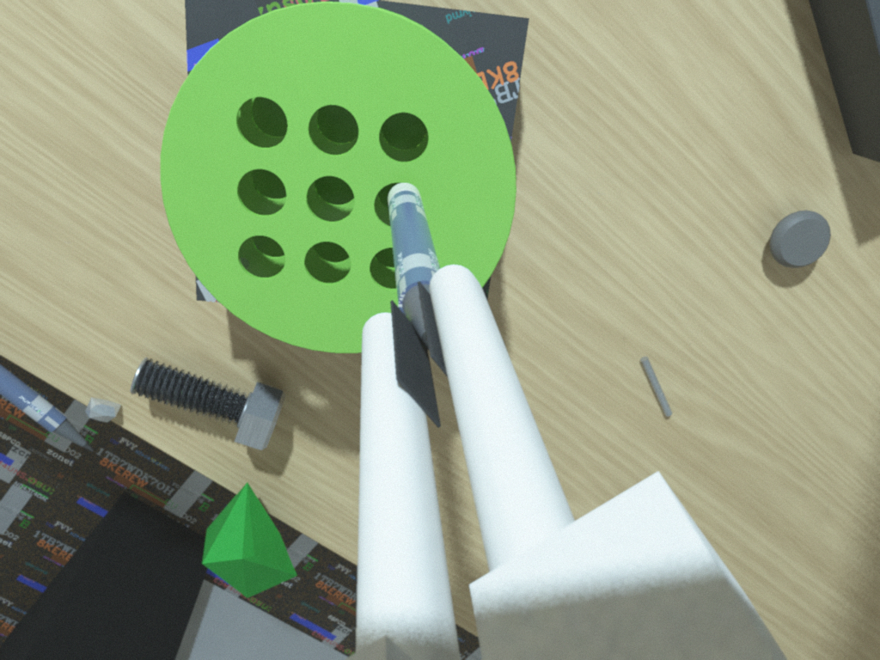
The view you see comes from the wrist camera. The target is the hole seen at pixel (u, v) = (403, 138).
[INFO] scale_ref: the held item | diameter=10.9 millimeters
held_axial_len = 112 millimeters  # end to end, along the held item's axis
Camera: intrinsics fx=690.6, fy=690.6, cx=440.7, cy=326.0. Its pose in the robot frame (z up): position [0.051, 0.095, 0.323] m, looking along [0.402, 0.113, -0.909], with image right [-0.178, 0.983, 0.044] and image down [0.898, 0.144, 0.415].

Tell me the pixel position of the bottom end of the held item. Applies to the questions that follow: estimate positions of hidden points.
(404, 198)
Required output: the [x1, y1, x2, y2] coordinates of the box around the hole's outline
[378, 112, 428, 163]
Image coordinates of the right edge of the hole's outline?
(428, 137)
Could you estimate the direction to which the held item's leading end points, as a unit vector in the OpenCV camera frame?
[-0.09, -0.42, 0.90]
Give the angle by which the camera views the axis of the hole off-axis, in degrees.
9°
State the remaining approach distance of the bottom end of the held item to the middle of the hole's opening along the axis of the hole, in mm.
Can't tell exactly from nearly end-on: about 0 to 14 mm. A look from the side would settle it.
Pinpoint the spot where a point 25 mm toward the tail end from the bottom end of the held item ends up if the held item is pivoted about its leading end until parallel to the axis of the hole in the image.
(403, 218)
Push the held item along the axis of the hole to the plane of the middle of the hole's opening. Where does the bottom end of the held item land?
(404, 191)
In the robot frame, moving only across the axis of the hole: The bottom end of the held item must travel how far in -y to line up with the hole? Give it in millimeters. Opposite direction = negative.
3.0
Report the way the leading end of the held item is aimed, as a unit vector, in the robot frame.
[0.00, -0.05, -1.00]
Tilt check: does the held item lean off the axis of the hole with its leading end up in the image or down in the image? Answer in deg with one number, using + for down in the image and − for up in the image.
0
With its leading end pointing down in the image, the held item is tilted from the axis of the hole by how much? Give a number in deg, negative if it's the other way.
0
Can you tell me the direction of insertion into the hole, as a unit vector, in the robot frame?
[0.00, 0.00, -1.00]
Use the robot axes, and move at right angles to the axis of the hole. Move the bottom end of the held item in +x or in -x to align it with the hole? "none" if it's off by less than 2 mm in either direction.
-x
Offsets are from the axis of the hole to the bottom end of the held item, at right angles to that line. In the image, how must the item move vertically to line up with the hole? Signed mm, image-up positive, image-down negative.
+18.1 mm
